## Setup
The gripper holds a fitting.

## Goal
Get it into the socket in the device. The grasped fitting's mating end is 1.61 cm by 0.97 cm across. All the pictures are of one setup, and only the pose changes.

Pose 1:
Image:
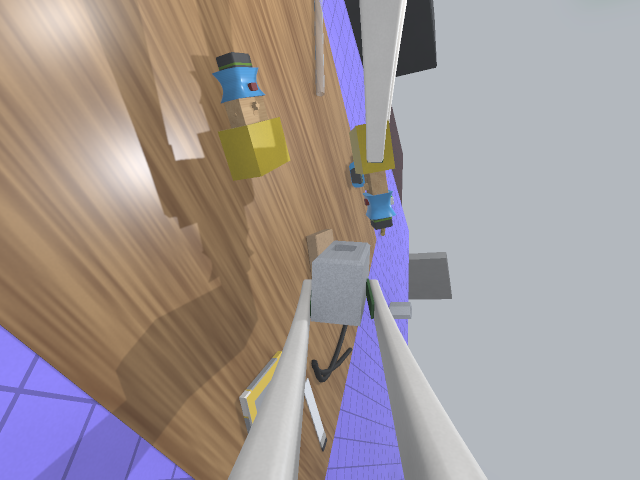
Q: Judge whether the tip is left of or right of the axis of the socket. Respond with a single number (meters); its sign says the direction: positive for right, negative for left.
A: 0.0179
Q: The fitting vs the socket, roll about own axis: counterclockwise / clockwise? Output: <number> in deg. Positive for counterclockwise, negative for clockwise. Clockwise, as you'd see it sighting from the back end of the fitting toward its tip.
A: 12
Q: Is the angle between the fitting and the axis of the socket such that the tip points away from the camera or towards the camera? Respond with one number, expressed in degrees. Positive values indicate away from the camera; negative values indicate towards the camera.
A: 4
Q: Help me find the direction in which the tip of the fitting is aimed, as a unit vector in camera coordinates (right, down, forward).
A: [0.18, 0.96, 0.22]

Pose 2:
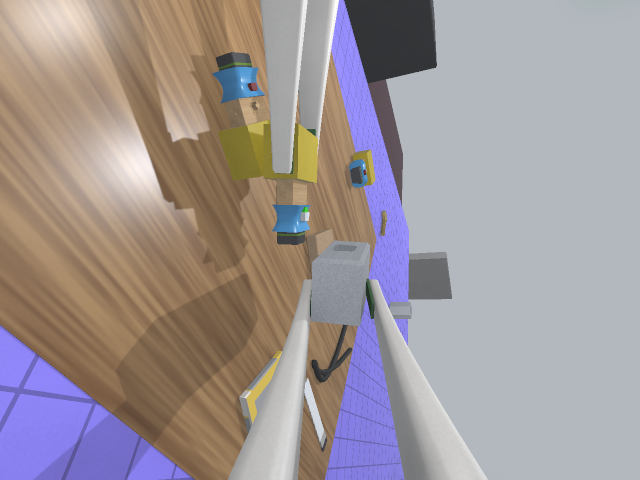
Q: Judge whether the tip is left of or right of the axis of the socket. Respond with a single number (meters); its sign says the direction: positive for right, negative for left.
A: -0.0249
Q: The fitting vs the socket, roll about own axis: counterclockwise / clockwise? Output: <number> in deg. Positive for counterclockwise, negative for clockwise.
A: -2
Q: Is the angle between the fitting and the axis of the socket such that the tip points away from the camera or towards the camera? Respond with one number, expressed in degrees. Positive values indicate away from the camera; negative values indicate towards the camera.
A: -3
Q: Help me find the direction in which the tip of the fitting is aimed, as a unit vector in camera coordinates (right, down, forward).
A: [-0.03, 0.99, 0.12]

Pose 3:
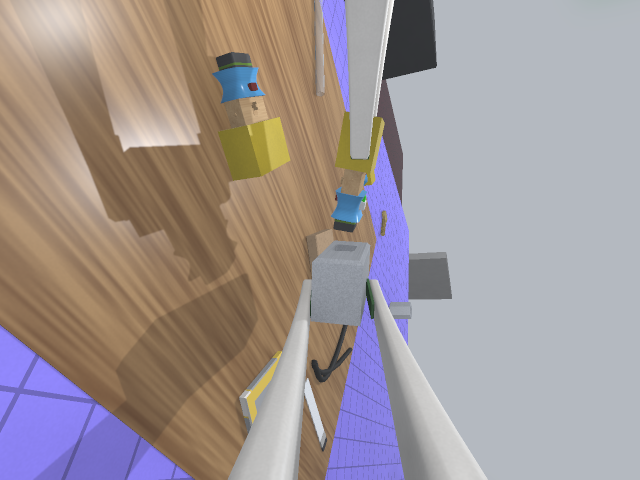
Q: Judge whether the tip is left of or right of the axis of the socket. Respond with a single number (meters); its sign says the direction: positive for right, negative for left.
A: -0.0002
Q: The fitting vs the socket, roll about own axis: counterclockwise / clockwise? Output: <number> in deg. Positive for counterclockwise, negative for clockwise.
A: 0
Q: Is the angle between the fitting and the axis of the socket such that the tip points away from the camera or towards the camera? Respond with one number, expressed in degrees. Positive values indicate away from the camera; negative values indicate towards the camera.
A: 7
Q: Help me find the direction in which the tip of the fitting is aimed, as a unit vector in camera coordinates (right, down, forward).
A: [-0.17, 0.94, 0.30]

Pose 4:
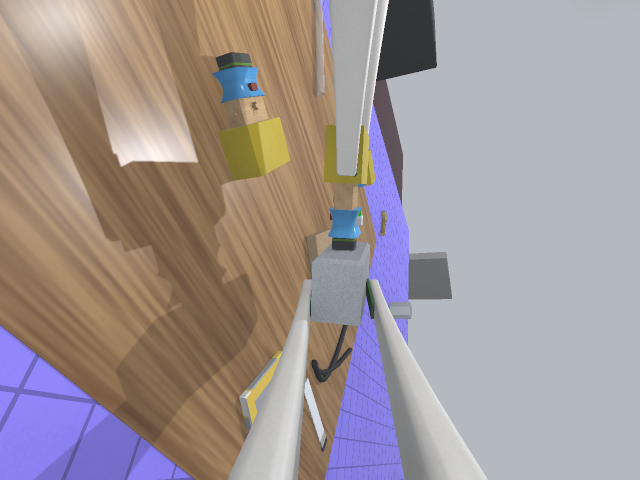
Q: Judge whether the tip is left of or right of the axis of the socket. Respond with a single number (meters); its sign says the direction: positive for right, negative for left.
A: 0.0000
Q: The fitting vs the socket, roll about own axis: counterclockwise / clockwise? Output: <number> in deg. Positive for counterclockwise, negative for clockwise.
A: 0
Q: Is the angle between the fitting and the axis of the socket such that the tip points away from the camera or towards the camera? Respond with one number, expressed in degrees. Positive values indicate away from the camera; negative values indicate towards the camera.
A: 0
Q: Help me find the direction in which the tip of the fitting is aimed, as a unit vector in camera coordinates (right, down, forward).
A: [-0.03, 0.98, 0.17]

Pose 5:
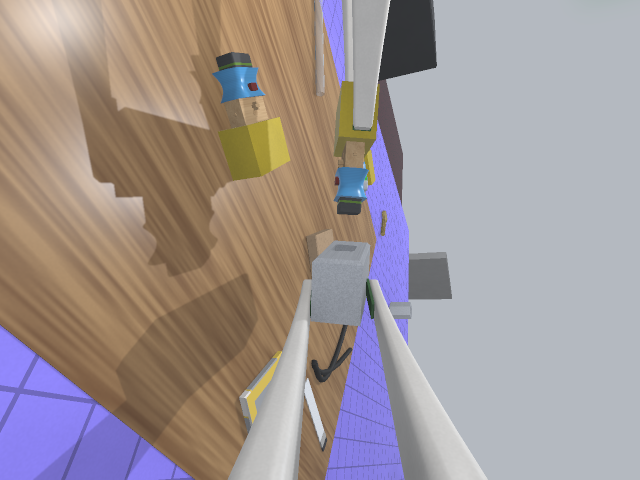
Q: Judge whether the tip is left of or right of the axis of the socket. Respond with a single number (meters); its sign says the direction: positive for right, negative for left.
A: 0.0011
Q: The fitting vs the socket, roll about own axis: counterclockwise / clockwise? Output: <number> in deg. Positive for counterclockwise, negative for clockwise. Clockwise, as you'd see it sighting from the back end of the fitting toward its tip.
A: 12
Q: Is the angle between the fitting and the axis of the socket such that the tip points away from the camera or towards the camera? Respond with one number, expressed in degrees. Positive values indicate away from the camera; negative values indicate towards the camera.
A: -9
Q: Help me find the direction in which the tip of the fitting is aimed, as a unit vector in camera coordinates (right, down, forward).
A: [-0.06, 1.00, 0.01]

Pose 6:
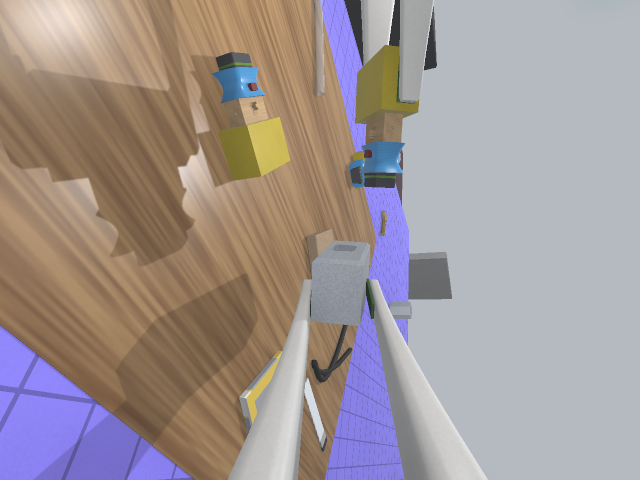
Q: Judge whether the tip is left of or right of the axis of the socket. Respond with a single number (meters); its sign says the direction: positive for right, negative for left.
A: 0.0143
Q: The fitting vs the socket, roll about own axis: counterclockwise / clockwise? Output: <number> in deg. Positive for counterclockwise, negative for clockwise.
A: 23
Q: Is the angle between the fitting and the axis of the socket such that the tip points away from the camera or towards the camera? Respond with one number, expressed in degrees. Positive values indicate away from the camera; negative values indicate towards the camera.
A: 0
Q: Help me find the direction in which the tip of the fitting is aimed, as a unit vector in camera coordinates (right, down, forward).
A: [-0.03, 0.98, 0.17]

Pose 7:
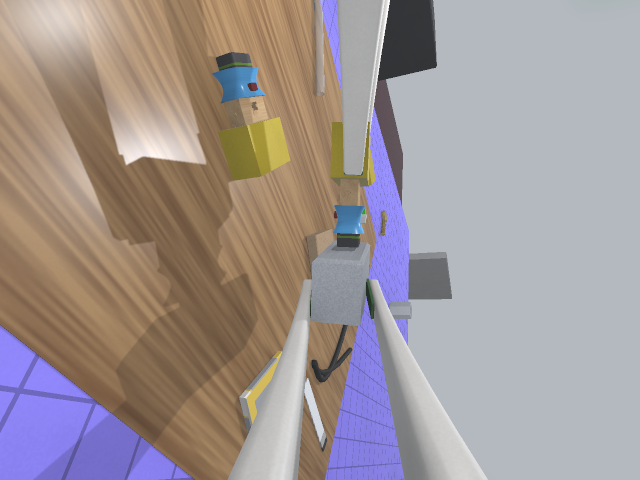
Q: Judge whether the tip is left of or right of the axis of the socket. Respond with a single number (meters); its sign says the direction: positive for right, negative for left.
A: 0.0018
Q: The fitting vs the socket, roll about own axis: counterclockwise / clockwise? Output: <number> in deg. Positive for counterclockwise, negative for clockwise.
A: 2
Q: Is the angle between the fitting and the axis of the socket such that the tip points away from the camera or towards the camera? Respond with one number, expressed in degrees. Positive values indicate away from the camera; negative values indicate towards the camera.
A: -6
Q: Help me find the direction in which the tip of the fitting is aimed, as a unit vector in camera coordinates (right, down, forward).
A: [-0.04, 1.00, 0.07]

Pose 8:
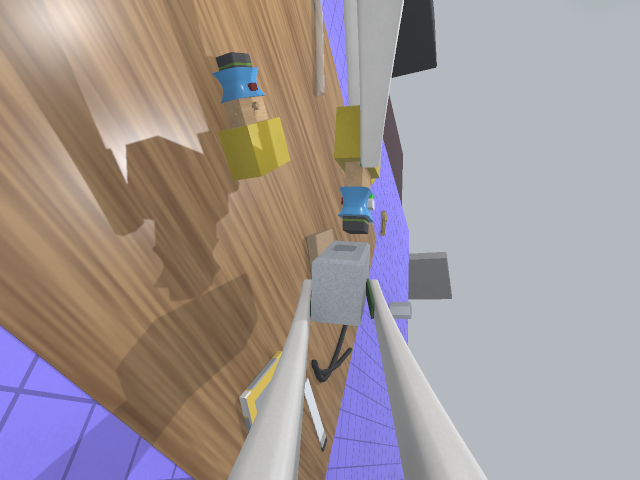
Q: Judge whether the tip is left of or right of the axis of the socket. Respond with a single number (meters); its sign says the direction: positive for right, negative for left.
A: 0.0049
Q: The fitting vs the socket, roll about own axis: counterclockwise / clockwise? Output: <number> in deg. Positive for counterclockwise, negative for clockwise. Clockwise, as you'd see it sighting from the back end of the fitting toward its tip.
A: -6
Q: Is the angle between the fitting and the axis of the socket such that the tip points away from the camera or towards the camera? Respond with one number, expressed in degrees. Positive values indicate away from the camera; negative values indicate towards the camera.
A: -14
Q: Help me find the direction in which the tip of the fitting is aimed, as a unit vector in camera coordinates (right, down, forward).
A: [-0.05, 1.00, -0.07]
